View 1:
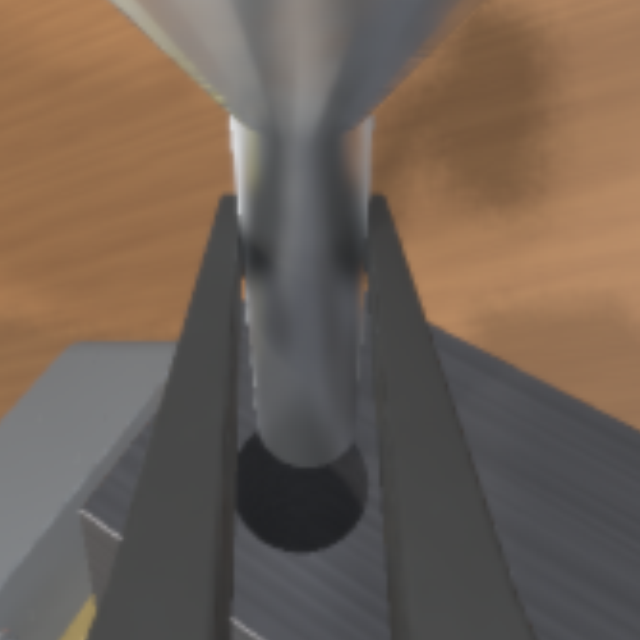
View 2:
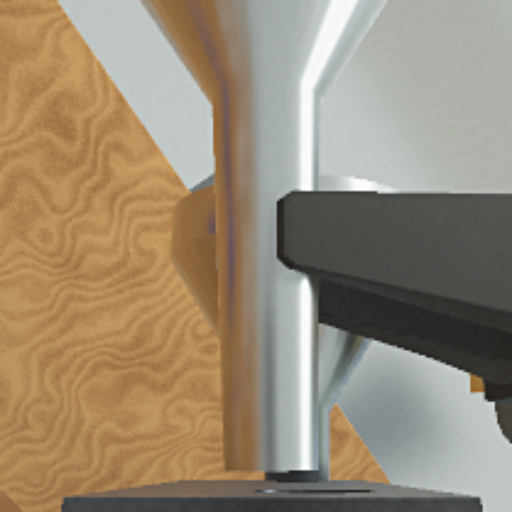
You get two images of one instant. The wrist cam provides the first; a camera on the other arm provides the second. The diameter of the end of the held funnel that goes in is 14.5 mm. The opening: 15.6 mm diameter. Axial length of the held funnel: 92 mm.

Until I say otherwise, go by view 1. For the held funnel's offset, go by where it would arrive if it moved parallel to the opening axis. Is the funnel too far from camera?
Yes
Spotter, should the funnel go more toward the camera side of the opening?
Yes
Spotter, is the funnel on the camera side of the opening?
No
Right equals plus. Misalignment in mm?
1 mm
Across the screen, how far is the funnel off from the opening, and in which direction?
1 mm to the right
